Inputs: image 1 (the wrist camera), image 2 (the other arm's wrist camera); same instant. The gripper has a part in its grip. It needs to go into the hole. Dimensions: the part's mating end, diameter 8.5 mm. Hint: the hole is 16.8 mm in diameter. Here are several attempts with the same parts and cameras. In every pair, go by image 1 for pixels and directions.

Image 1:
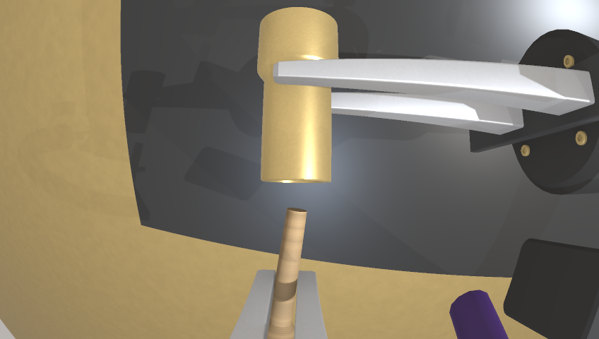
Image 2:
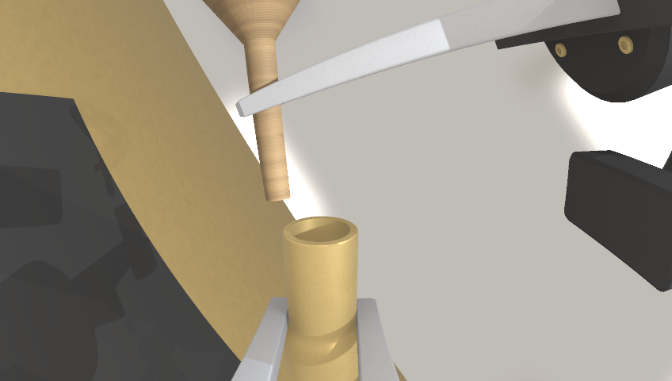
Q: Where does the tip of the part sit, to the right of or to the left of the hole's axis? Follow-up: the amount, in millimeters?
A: 0.5 mm right

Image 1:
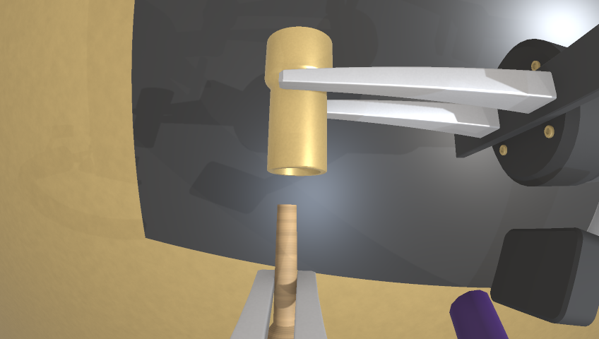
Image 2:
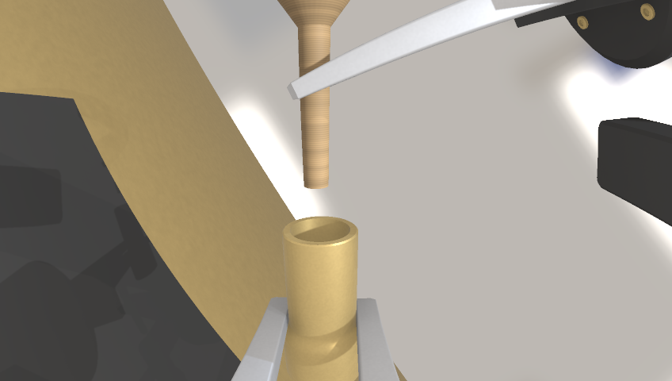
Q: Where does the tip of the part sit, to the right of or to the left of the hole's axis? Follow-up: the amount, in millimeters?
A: 3.3 mm left
